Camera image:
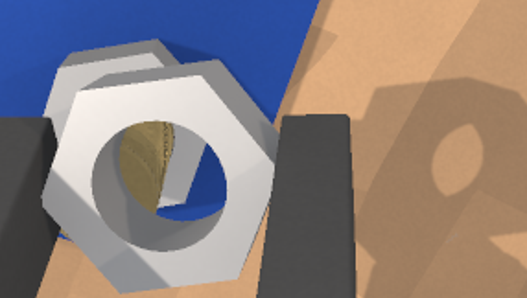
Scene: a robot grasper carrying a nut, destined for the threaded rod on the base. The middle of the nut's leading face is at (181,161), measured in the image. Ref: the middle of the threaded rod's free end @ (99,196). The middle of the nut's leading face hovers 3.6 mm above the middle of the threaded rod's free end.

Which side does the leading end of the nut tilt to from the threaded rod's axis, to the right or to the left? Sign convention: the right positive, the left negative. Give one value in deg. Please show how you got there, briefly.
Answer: Leading end at (181,161)
10 mm back along its center line: (165,180)
If it were straight, that would be at (177,183)
The difference has a component of 12.2 px to the left
At about 8.23 px/mm, that's 12.2 / 8.23 = 1.5 mm
Its rear end leans asin(1.5 / 10) = 9° that way, so its leading end points to the right
Answer: 9
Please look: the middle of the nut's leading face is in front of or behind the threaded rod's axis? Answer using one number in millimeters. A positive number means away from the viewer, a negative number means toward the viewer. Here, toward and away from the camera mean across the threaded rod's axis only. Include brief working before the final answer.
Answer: Leading end at (181,161), threaded rod at (99,196)
Gap along the axis ≈ 3.6 mm
Pushed straight on, it lands at (182,154)
Its miss has a component of 62.3 px toward the viewer
Scale that way ≈ 7.06 px/mm
Offset = 62.3 / 7.06 = 8.8 mm
Answer: -8.8
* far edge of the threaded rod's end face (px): (86,244)
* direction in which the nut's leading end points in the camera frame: [0.00, -0.26, 0.97]
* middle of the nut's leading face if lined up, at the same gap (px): (96,204)
